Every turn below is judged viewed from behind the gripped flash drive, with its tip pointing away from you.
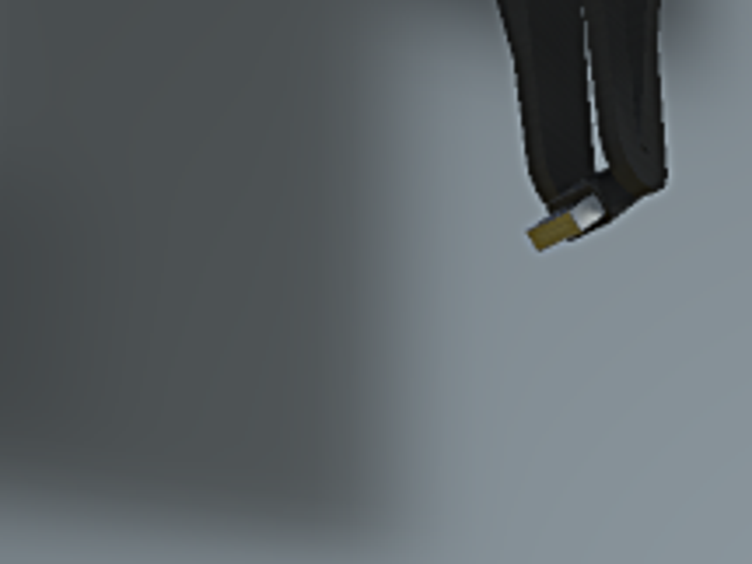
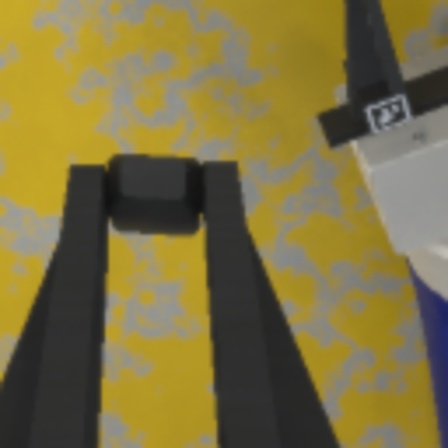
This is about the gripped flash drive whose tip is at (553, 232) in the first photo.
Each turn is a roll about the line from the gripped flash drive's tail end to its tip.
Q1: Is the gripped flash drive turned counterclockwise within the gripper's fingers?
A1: no
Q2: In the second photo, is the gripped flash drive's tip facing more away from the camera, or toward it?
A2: away
